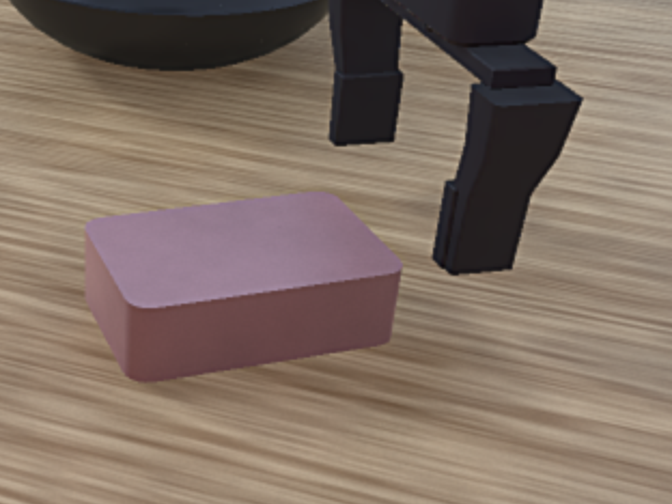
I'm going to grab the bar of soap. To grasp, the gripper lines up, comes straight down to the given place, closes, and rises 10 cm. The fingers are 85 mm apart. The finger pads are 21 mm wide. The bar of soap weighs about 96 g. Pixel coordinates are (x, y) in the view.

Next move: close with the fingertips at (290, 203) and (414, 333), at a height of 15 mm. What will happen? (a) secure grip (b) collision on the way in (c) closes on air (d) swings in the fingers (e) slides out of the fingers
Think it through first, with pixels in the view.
Way in: clear.
The fingers overlap it by 10 mm from their tips.
Width at the pads: 55 mm
Once gripped, the pads press on it head-on.
Weight: about 96 g
Center of mass: (237, 280), 36 mm horizontally from the middle of where it's gripped
The pads can hold that.
Answer: a
